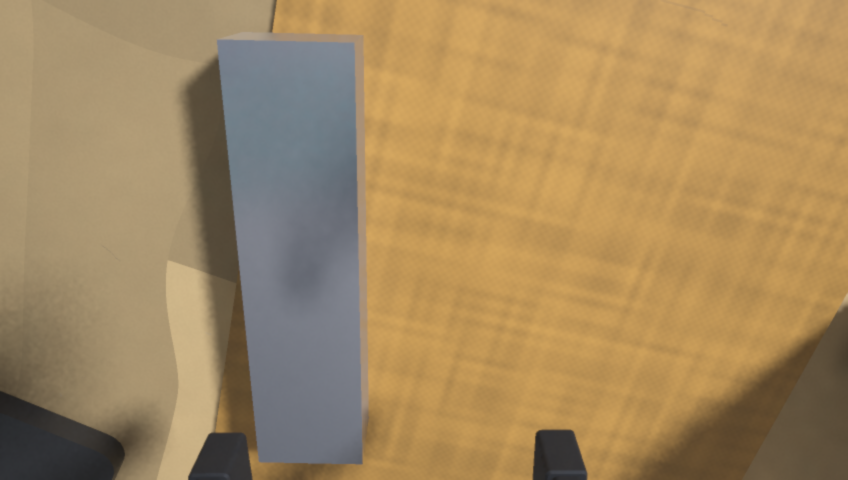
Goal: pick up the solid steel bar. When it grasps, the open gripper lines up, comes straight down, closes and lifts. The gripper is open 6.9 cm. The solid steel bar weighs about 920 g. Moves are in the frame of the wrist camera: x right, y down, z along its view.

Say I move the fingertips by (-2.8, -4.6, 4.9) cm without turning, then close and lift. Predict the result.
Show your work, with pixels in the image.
Open fingertips: (203, 262) and (418, 260)
Their height above the table: 0.9 cm
Way in: clear.
The fingers overlap it by 1.5 cm from their tips.
Width at the pads: 3.5 cm
Once gripped, the pads press on it head-on.
Weight: about 920 g
Center of mass: (307, 264), 0.1 cm horizontally from the middle of where it's gripped
The pads can hold that.
Answer: It's held firmly, and lifts cleanly.
